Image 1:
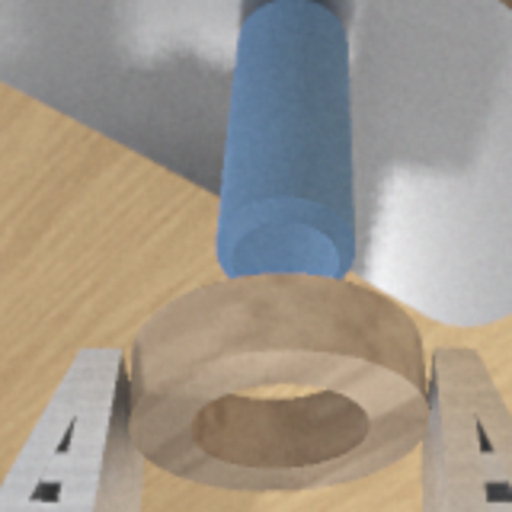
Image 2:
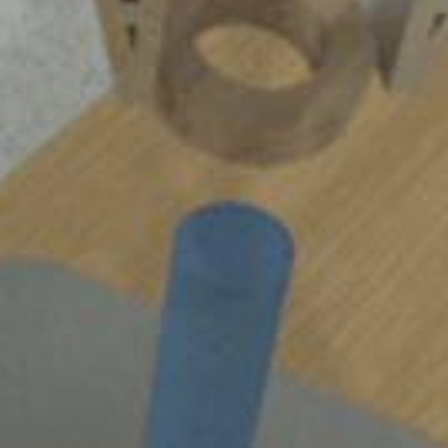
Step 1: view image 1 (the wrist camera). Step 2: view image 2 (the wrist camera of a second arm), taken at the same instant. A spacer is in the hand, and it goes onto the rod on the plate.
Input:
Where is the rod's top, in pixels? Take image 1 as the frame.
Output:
x=285, y=261
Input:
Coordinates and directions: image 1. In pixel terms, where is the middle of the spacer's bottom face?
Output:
x=277, y=356
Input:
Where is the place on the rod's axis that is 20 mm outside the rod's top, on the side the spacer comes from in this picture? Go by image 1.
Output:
x=281, y=391
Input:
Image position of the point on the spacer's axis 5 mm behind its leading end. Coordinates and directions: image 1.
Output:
x=278, y=400
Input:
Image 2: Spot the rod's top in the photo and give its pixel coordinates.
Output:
x=235, y=233
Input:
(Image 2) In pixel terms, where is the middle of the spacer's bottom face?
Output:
x=245, y=76
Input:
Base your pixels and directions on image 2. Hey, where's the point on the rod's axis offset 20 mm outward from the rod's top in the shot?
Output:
x=256, y=121
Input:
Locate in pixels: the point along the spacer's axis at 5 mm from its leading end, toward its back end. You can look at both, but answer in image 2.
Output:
x=254, y=50
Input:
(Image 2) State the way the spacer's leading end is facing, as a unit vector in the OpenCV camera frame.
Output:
[-0.09, 0.54, 0.84]
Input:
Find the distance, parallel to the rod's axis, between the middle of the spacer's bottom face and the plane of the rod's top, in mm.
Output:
21.4 mm
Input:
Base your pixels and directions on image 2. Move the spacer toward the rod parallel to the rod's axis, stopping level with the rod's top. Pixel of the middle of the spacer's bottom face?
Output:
x=225, y=197
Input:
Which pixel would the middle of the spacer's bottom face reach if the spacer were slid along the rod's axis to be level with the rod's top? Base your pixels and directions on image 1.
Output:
x=282, y=216
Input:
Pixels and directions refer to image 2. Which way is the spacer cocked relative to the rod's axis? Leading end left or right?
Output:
left
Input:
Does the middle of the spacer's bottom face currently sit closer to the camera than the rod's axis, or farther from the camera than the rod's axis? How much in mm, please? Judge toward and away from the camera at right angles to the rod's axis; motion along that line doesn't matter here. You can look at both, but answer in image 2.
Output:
farther, 6.6 mm
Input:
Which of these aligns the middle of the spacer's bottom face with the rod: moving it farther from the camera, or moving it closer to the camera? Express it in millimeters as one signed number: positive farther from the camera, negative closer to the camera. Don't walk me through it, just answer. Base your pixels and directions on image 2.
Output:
-6.6
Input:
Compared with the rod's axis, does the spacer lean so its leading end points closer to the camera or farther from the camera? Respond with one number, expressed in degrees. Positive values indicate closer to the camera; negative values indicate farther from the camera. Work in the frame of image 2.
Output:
-9
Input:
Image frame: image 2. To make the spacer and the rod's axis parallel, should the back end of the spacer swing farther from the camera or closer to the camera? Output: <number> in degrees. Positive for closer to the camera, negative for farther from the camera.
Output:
-9
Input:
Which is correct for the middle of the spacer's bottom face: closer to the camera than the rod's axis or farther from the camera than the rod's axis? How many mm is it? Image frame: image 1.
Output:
closer, 7.0 mm
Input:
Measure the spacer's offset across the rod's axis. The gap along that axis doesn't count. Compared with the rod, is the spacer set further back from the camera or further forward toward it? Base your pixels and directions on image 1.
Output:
Further forward
